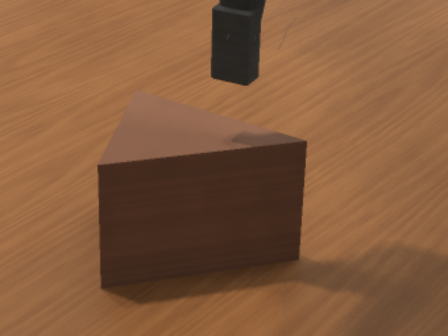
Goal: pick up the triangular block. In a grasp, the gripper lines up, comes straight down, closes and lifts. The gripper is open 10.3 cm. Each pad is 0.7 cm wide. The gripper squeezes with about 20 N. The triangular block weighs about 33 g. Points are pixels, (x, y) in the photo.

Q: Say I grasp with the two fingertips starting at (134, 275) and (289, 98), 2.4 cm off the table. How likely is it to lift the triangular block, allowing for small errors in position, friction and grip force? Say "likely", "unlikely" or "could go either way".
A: could go either way
